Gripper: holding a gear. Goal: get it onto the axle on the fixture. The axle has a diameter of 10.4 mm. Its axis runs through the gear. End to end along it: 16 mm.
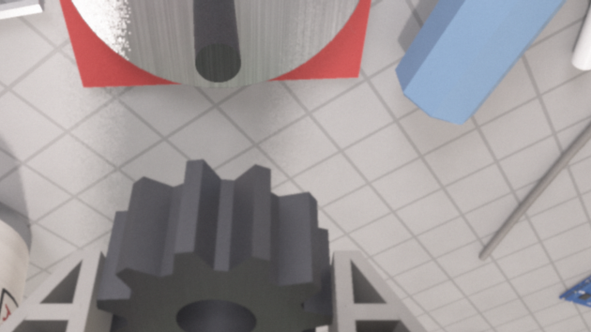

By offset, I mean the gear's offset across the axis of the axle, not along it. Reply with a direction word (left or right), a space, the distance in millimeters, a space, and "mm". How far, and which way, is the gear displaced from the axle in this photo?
left 1 mm

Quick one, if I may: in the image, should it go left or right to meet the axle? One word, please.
right

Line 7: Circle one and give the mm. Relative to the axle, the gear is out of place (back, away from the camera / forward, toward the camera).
Forward, toward the camera, 8 mm

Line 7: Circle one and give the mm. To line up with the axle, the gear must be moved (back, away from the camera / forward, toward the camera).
Back, away from the camera, 8 mm

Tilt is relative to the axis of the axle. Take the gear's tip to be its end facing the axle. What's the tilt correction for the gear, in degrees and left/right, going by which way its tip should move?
6° left

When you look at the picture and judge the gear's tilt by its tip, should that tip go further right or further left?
The tip should go further left.

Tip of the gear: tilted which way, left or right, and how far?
6° to the right
